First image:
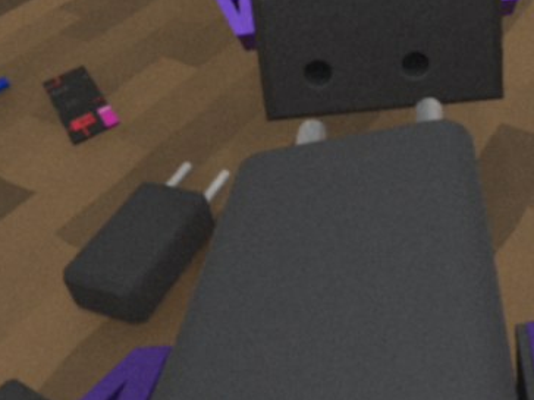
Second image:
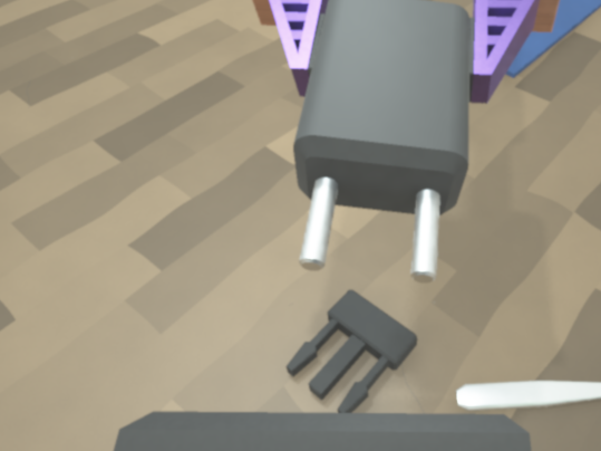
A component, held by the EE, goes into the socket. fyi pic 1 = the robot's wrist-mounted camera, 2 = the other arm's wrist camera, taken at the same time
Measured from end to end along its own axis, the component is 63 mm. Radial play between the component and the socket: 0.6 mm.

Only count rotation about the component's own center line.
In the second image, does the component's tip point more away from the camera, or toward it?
Toward
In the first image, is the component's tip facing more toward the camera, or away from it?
Away
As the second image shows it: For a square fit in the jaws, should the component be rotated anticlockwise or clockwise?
Anticlockwise
